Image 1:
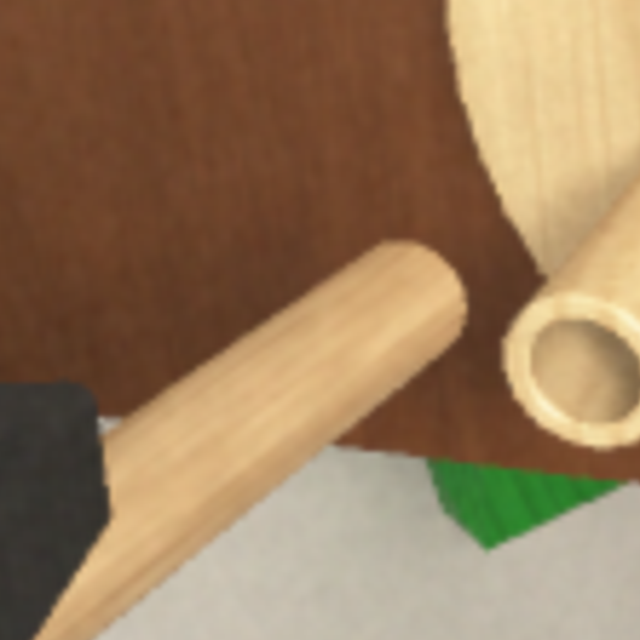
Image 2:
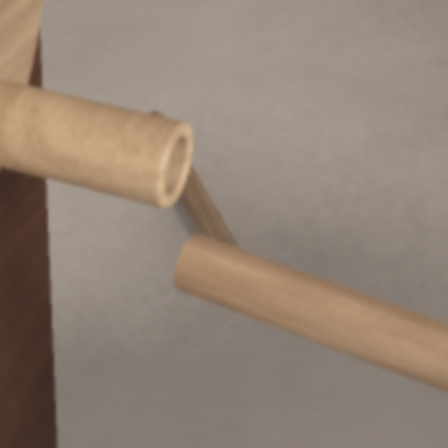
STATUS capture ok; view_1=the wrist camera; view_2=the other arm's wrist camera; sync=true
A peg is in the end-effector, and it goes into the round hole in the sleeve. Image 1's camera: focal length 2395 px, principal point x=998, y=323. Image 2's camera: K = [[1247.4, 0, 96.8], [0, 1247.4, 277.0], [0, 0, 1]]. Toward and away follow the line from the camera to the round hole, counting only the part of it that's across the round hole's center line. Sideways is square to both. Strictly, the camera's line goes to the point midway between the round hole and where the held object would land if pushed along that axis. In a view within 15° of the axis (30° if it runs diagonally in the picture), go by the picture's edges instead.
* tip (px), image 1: x=408, y=299
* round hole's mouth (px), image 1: x=584, y=374
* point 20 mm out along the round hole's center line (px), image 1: x=465, y=531
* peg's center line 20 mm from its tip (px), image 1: x=261, y=410
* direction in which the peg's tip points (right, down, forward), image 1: [0.20, -0.34, 0.92]
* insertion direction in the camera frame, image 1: [0.22, -0.47, 0.86]
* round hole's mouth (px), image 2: x=177, y=166
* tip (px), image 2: x=189, y=262
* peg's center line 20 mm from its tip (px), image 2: x=323, y=312
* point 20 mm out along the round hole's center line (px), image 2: x=318, y=200
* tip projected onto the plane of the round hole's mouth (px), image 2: x=155, y=253
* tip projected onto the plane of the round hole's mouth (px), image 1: x=439, y=266
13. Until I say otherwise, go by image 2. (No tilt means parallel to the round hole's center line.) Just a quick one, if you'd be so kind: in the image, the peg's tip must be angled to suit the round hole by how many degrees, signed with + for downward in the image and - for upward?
+4°
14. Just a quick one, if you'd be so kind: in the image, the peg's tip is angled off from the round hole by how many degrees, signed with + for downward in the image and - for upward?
-4°
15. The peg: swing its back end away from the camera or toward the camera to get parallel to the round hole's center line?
away
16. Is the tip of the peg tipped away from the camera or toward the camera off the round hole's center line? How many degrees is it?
away, 7°
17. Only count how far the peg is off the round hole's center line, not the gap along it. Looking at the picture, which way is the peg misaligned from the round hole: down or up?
Down
